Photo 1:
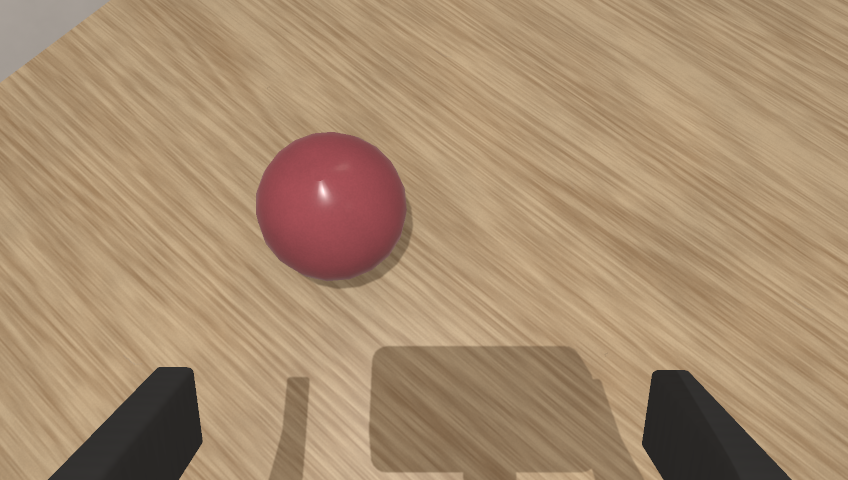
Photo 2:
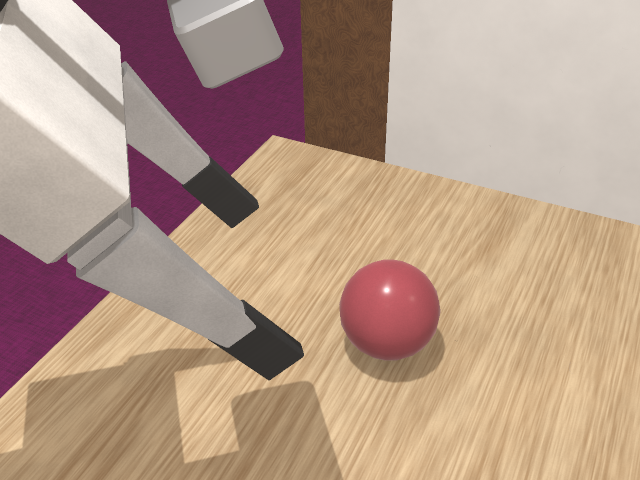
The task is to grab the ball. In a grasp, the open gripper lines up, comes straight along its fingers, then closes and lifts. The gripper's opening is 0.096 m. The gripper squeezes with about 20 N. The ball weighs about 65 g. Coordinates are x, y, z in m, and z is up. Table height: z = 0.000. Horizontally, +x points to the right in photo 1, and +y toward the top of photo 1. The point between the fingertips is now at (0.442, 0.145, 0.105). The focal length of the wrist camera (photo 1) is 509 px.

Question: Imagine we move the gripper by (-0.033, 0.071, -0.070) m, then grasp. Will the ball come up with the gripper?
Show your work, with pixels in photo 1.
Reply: Open fingertips: (215, 218) and (460, 220)
Their height above the table: 0.035 m
Way in: clear.
The fingers overlap it by 0.021 m from their tips.
Width at the pads: 0.055 m
Once gripped, the pads press on it about 15° from head-on.
Weight: about 65 g
Center of mass: (333, 207)
The pads can hold that.
Answer: Yes.

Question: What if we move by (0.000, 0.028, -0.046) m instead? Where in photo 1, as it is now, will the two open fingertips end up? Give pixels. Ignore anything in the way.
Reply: (272, 317) and (573, 318)
